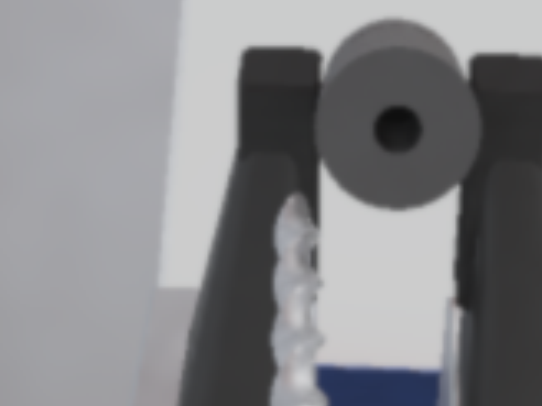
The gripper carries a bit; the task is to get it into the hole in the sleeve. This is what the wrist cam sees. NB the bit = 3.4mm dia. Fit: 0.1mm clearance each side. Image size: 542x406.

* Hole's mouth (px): (397, 129)

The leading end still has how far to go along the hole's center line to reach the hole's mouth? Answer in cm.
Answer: Hard to tell from nearly end-on: about 0.00 to 0.50 cm. A look from the side would settle it.

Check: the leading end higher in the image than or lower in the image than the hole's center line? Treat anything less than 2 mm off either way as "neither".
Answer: Lower
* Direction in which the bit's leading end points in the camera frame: [-0.01, -0.42, 0.91]
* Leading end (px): (298, 213)
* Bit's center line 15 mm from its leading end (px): (299, 299)
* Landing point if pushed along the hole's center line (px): (299, 212)
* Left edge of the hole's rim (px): (372, 129)

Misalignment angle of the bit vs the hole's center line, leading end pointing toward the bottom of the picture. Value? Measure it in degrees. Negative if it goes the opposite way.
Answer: -11

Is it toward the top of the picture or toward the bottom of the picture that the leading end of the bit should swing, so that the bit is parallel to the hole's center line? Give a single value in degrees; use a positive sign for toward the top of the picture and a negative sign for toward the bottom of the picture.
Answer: -11
